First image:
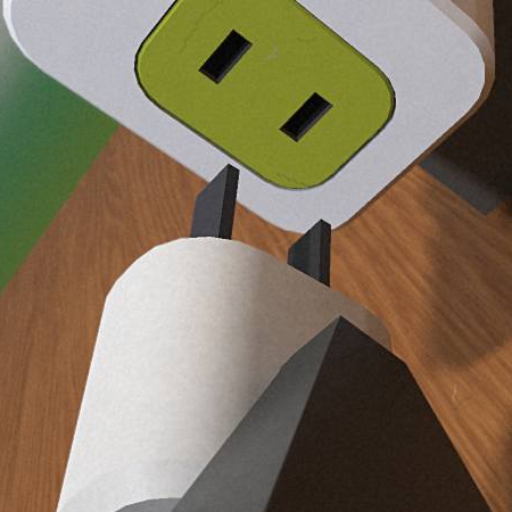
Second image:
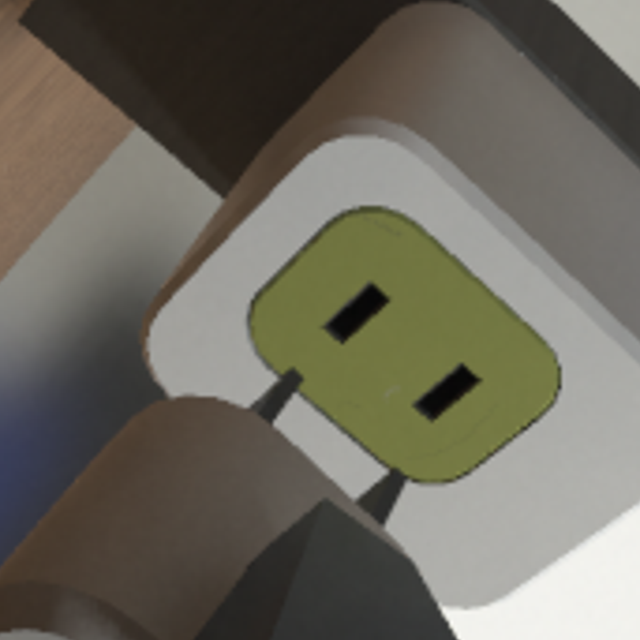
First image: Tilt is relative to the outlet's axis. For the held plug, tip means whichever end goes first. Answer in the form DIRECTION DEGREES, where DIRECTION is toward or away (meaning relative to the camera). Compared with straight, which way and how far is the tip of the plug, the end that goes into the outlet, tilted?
toward 3
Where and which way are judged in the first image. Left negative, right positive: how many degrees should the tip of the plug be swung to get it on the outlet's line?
6°
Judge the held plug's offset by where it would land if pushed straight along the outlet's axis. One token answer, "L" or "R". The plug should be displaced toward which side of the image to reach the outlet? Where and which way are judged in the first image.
L
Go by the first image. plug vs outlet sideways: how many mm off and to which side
3.5 mm, right
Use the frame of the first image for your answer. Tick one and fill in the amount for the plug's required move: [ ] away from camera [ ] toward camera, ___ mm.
Toward camera, 2.1 mm
